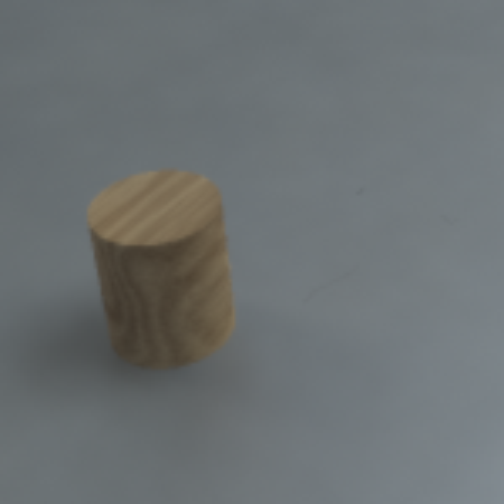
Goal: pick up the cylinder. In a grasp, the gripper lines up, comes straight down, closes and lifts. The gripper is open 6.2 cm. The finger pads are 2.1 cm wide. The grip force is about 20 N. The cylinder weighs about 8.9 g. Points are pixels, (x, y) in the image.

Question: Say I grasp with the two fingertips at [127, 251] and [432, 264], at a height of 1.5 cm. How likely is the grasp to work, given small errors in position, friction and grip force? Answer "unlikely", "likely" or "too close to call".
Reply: unlikely
